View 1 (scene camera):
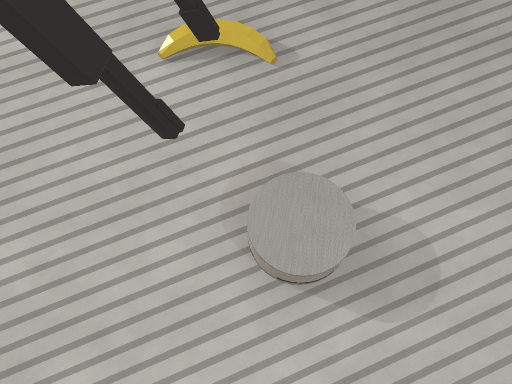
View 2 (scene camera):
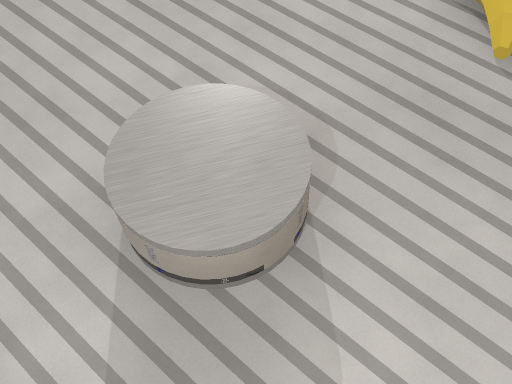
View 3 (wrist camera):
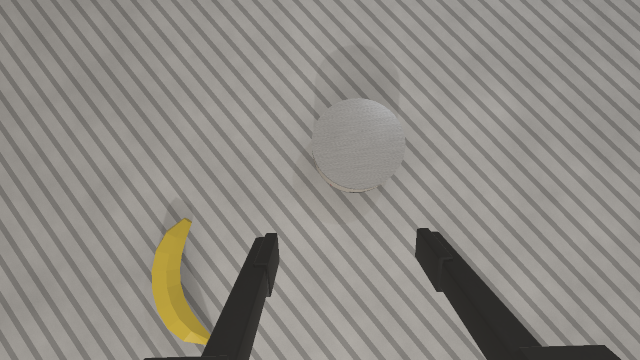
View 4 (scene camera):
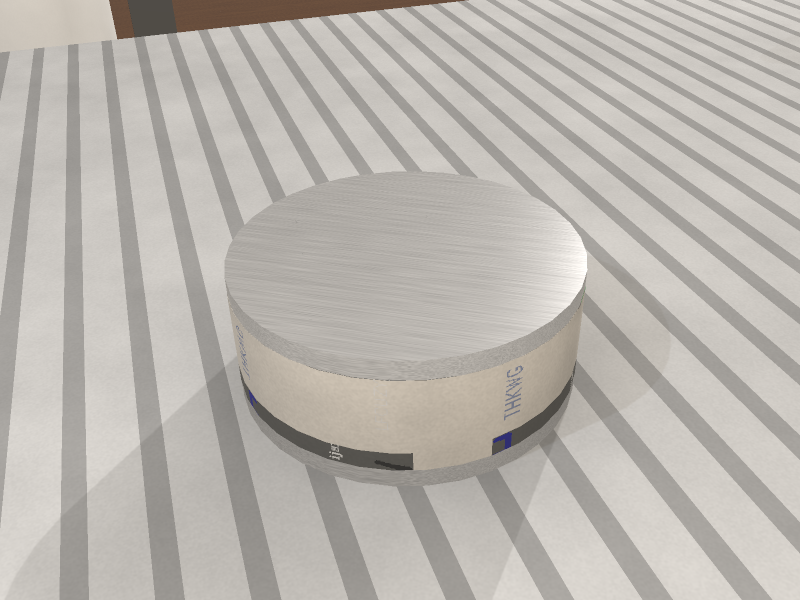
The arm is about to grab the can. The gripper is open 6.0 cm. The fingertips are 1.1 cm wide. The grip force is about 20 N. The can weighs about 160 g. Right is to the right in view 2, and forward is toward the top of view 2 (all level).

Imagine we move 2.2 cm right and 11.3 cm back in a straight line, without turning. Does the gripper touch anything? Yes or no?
No
